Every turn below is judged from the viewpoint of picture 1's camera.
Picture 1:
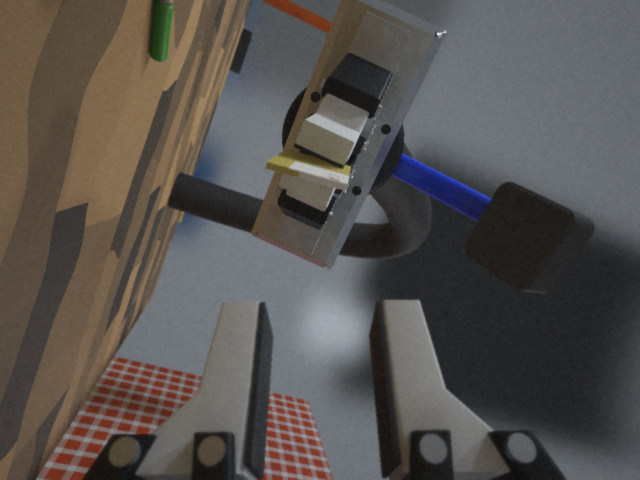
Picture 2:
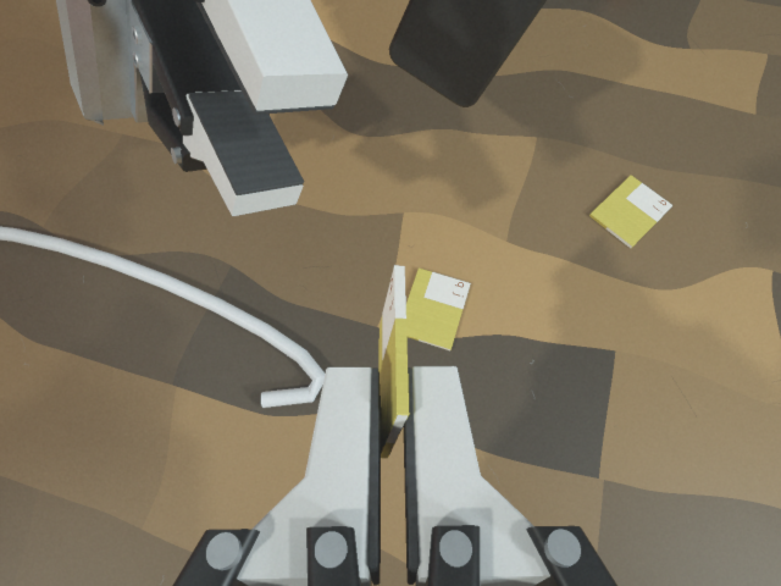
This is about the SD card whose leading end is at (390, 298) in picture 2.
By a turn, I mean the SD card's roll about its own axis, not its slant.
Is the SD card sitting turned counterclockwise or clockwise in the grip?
counterclockwise
